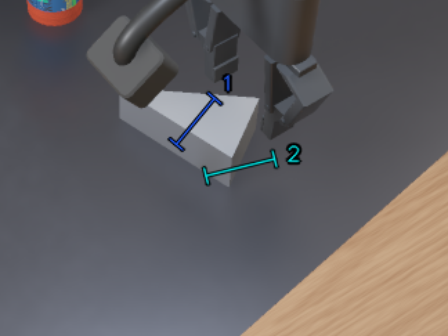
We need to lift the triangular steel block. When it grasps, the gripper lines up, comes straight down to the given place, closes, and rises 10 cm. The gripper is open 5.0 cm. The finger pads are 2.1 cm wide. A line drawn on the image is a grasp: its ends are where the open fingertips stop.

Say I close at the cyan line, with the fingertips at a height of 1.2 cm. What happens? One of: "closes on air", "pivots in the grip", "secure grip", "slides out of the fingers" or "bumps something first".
slides out of the fingers
